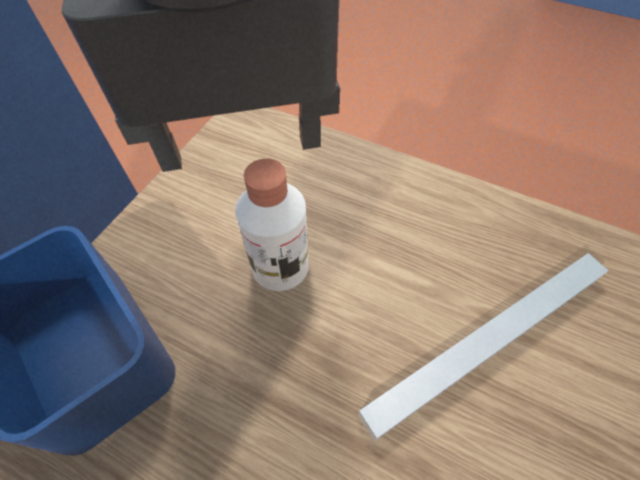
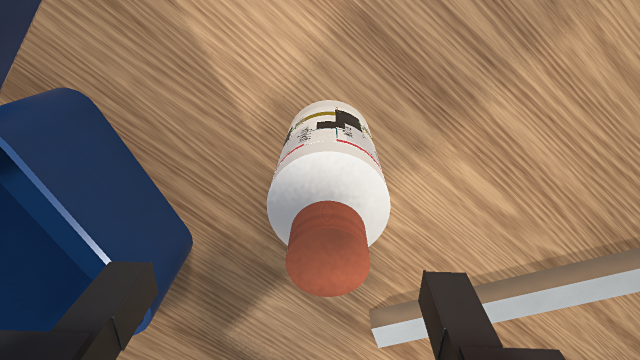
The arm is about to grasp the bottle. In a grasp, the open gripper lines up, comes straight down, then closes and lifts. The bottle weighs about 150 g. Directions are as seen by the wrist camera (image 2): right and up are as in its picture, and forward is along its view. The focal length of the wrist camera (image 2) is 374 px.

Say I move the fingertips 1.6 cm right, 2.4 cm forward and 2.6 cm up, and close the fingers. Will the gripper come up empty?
Yes.

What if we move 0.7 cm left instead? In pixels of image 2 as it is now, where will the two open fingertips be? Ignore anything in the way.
(130, 277) and (394, 285)

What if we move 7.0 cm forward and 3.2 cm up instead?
(220, 171) and (380, 175)
